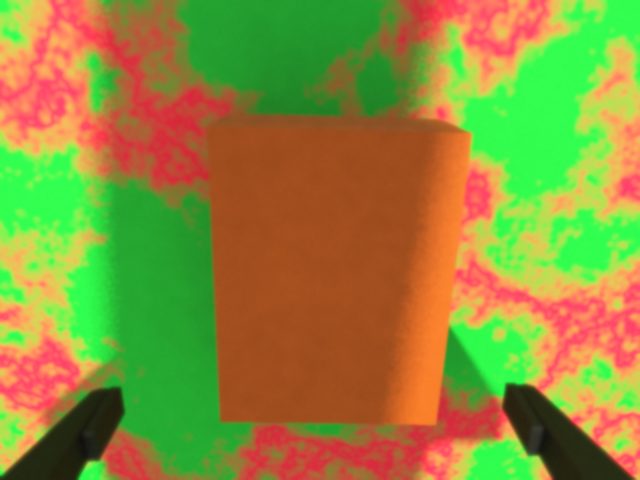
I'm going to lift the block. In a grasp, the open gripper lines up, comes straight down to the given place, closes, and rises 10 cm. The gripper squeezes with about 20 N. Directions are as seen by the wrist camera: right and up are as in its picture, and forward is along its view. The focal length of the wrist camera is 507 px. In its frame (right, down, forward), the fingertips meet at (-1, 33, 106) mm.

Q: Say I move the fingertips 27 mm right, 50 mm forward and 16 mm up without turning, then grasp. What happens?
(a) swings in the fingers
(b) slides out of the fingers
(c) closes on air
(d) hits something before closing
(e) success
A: d
